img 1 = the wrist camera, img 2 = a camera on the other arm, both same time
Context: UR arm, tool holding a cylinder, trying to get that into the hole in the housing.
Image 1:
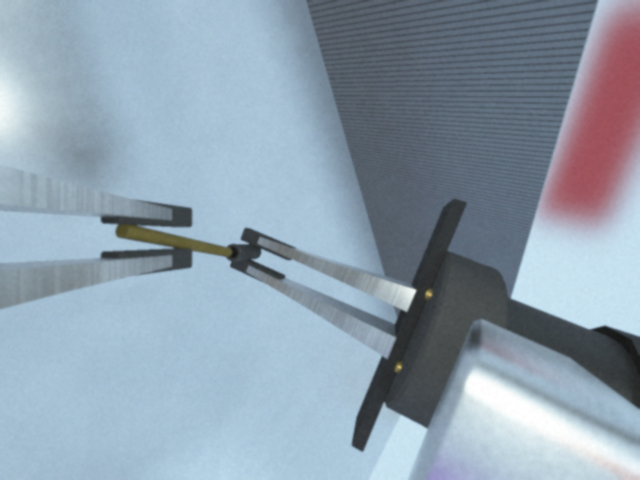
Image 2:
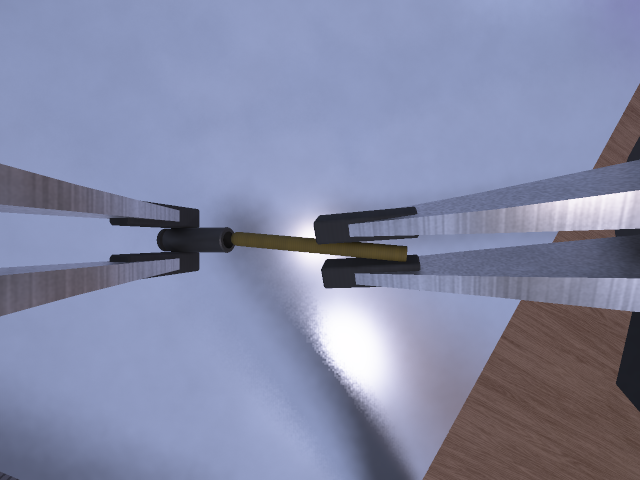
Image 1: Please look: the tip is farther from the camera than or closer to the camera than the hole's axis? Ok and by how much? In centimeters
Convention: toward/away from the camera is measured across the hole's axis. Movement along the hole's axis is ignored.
farther, 0.1 cm

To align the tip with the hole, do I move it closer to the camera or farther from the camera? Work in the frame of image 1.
closer

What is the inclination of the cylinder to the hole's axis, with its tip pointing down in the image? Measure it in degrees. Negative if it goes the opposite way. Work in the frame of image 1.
+8

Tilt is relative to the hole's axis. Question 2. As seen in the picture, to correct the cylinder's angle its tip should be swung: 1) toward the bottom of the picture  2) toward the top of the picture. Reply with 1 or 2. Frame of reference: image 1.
2
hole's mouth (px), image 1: (232, 252)
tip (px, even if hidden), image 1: (229, 252)
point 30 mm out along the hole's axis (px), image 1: (195, 254)
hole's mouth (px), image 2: (228, 239)
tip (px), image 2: (231, 238)
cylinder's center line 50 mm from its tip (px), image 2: (384, 252)
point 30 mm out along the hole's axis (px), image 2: (313, 239)
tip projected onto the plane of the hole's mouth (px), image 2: (231, 238)
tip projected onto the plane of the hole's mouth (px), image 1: (229, 252)

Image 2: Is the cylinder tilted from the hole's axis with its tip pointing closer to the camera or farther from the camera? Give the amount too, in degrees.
closer, 8 degrees
